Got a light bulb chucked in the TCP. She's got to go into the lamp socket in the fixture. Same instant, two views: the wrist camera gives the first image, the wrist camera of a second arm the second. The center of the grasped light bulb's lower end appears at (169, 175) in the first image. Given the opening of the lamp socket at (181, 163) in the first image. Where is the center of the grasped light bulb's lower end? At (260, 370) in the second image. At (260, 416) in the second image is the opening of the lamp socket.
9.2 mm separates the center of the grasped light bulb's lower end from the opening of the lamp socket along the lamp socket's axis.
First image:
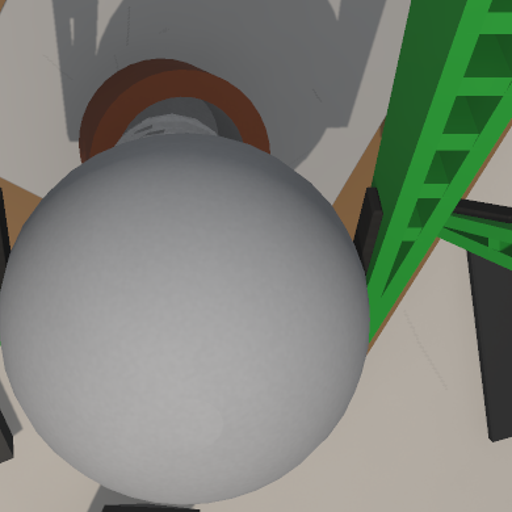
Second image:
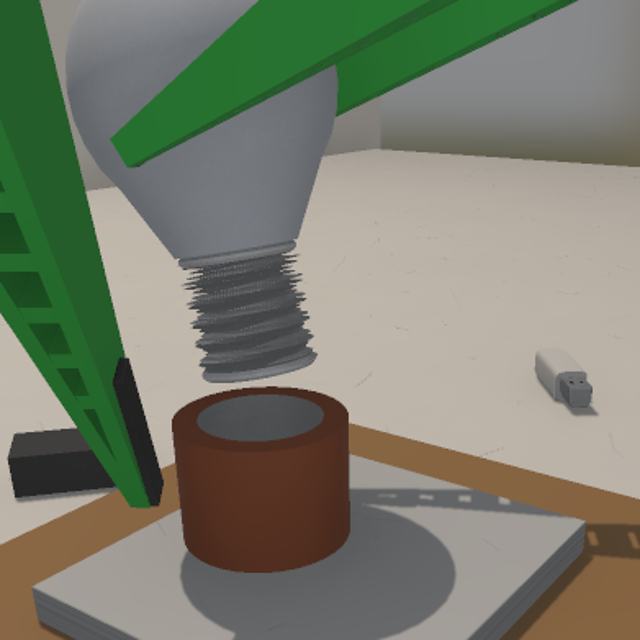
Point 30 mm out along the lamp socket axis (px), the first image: (211, 195)
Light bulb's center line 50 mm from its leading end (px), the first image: (180, 293)
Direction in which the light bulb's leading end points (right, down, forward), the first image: [0.00, -0.48, 0.88]
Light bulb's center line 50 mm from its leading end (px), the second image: (213, 127)
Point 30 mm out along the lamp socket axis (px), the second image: (252, 279)
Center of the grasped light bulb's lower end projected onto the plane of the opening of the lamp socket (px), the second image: (262, 409)
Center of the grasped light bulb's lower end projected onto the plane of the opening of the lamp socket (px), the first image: (161, 166)
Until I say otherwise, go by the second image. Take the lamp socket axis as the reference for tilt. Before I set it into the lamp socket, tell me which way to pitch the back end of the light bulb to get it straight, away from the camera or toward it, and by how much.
Toward the camera by 10°
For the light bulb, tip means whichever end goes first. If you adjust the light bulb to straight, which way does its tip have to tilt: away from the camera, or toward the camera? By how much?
Away from the camera, 10 degrees
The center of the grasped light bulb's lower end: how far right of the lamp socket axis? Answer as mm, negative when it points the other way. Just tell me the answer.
0.5
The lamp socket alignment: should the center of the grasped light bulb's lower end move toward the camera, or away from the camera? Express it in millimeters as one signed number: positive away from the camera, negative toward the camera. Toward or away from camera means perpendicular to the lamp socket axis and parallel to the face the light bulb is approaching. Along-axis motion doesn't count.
-4.0
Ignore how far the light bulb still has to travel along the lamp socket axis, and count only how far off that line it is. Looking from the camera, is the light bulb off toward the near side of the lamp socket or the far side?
Far side
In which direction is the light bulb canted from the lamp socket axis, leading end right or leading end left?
Right
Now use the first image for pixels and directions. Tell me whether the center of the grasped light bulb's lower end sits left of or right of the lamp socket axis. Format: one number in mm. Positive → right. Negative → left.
-4.0
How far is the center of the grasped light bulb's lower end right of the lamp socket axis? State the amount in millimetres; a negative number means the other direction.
-4.0
